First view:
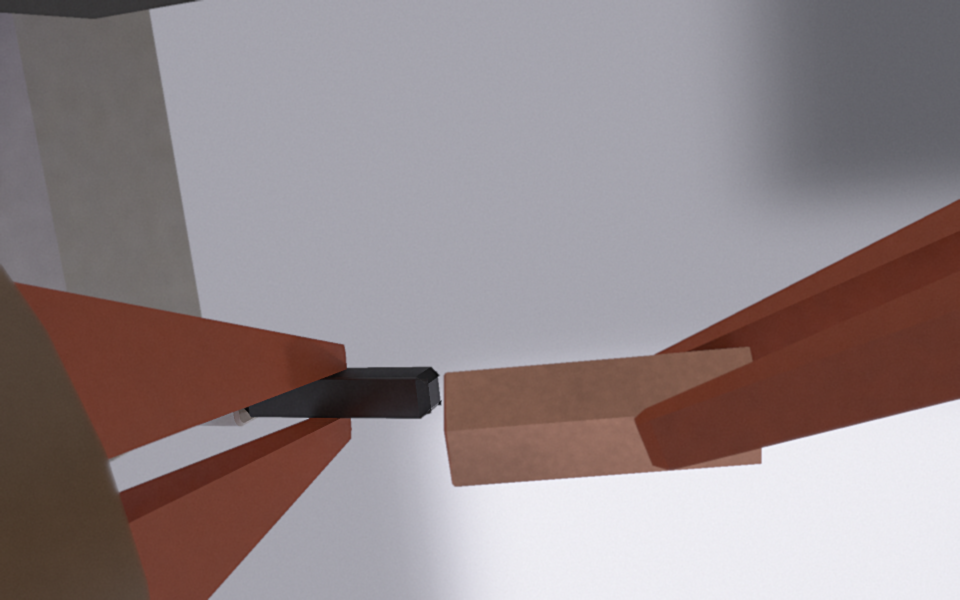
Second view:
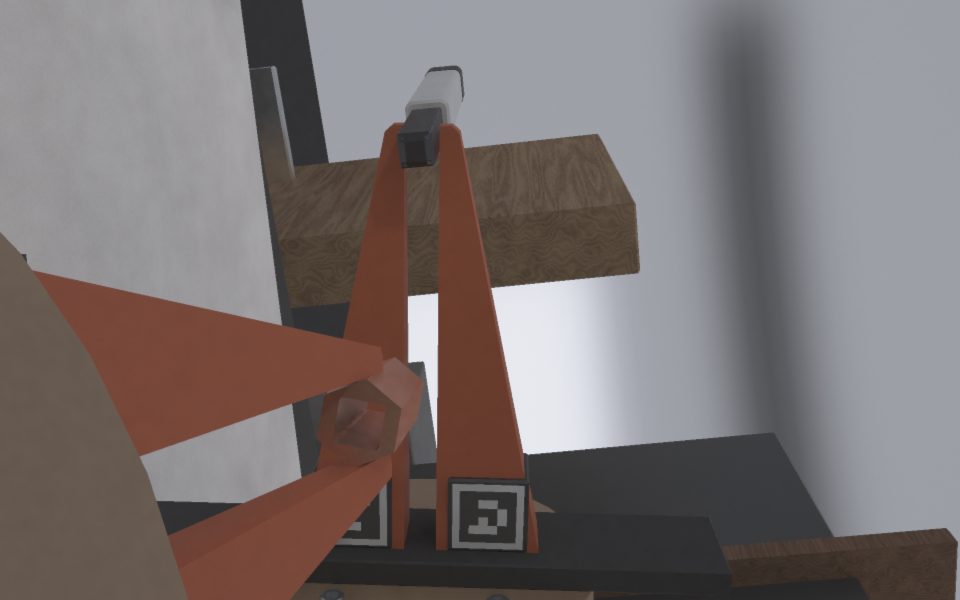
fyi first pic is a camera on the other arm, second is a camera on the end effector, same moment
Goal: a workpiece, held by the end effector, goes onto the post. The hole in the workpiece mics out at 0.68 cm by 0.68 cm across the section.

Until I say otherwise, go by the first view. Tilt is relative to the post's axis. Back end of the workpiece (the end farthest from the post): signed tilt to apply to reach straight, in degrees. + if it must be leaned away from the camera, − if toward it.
-16°

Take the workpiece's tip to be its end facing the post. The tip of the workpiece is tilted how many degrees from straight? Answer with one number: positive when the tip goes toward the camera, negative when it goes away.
+16°

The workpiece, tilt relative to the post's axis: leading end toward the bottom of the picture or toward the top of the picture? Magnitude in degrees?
down, 5 degrees

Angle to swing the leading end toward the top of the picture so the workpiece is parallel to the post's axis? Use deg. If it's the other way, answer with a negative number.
5

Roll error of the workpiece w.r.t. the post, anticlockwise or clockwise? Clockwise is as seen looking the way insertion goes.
clockwise

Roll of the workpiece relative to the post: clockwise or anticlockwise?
clockwise

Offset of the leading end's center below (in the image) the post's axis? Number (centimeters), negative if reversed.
0.4

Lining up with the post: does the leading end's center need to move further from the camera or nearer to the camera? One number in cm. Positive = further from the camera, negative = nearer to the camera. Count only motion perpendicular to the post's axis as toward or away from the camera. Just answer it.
3.9

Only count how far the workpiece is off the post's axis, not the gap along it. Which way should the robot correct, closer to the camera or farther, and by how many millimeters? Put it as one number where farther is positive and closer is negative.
+39 mm
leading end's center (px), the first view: (451, 428)
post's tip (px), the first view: (434, 392)
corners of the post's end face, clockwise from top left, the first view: (425, 380), (439, 370), (443, 404), (429, 414)
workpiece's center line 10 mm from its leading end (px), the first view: (549, 420)
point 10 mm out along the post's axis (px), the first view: (499, 392)
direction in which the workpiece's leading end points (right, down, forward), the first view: [-0.99, 0.09, 0.07]
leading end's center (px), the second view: (388, 393)
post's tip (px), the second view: (415, 151)
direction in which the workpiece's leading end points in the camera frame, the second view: [0.04, -0.05, 1.00]
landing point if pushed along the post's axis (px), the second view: (399, 351)
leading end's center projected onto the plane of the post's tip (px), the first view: (290, 425)

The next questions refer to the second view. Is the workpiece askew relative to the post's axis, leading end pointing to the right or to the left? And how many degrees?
right, 7 degrees

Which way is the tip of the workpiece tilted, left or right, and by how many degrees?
Right, 7 degrees
